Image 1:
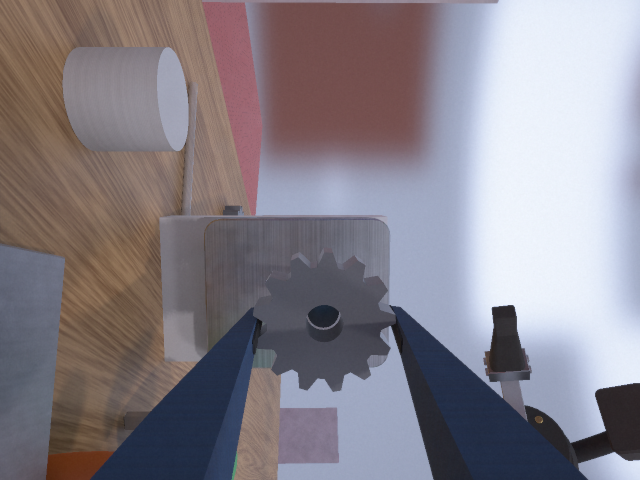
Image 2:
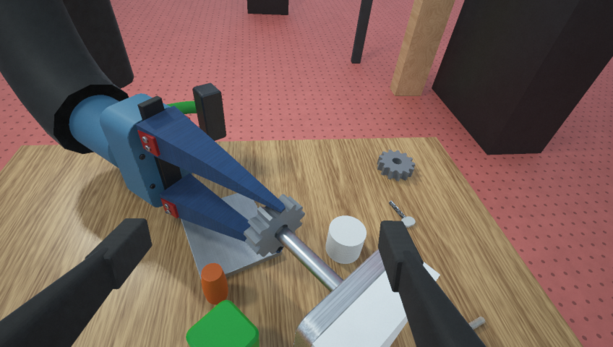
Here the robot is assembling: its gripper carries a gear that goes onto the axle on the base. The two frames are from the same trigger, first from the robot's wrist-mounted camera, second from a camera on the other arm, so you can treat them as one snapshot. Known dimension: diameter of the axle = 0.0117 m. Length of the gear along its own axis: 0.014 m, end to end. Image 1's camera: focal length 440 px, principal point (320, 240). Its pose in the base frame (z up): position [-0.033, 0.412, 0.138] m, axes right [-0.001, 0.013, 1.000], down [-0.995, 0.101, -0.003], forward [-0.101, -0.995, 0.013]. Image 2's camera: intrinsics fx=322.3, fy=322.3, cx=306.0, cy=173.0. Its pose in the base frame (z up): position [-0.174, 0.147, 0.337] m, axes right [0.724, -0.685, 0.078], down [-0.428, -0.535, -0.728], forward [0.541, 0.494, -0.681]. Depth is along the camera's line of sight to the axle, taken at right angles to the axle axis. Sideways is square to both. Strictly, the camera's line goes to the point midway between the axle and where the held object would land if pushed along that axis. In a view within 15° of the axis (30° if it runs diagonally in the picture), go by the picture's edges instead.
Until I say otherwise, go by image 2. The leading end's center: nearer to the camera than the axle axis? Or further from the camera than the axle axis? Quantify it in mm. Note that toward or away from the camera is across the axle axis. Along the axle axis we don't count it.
further, 0.2 mm

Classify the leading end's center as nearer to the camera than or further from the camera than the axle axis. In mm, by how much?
further, 0.2 mm

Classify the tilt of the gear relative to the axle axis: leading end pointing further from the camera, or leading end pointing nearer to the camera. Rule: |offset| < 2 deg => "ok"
ok

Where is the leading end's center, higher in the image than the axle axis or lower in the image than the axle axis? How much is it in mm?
higher, 0.4 mm

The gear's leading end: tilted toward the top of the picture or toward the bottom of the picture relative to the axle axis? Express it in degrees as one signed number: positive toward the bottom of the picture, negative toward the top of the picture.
0
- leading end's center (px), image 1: (323, 312)
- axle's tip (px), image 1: (323, 312)
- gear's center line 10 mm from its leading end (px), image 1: (324, 320)
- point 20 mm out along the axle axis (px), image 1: (324, 328)
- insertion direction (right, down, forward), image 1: [-0.01, -0.10, 0.99]
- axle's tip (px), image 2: (282, 233)
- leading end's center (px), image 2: (281, 231)
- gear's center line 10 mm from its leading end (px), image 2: (272, 223)
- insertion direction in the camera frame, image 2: [0.69, 0.54, -0.49]
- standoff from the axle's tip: 2.1 mm
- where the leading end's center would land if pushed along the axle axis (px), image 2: (283, 233)
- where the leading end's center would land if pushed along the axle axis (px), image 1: (323, 311)
